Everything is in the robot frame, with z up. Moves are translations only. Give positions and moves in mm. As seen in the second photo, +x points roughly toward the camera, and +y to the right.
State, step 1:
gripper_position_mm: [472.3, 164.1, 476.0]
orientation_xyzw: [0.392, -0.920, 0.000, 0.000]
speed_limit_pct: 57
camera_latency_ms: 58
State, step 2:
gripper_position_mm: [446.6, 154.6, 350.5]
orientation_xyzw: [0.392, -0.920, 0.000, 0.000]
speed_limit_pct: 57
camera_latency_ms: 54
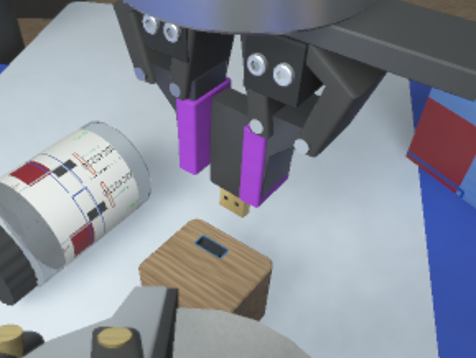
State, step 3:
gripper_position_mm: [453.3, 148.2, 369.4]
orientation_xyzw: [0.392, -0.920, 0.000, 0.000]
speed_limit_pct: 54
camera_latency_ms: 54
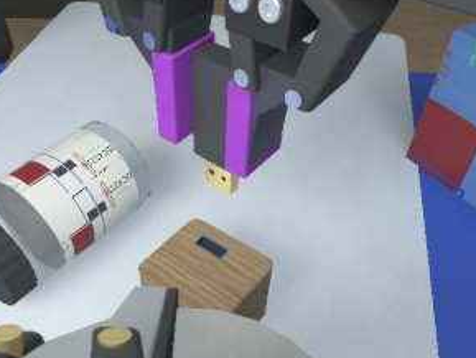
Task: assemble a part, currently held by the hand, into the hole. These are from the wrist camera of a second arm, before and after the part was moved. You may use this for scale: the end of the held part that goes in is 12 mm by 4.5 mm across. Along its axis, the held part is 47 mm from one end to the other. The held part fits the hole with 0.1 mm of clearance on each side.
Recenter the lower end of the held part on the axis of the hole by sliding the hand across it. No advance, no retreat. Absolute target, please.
[456.6, 144.6, 369.4]

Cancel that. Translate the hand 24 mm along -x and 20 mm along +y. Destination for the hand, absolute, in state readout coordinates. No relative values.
[429.3, 168.2, 369.4]
